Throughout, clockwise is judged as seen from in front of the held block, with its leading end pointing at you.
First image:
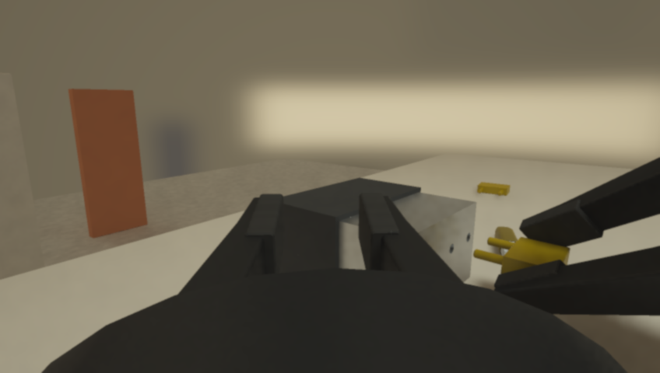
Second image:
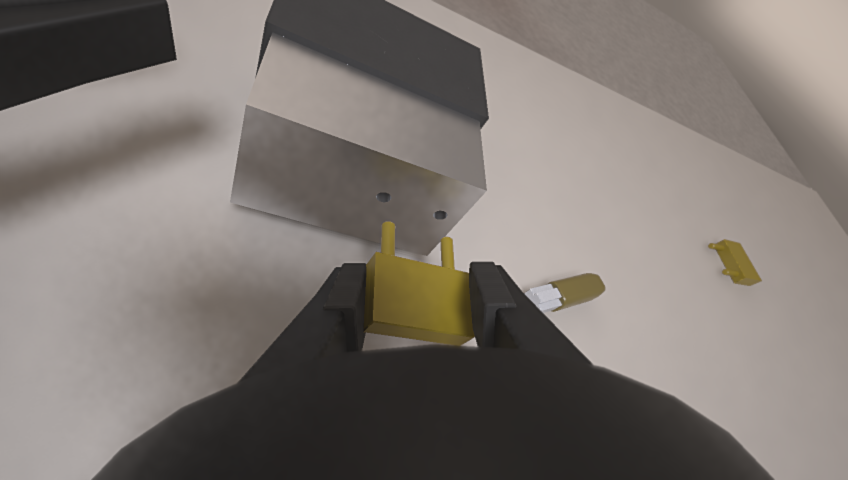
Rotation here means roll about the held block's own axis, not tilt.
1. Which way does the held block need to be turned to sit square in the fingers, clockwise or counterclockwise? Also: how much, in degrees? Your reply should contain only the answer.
clockwise, 26°
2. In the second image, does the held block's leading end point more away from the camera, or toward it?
away
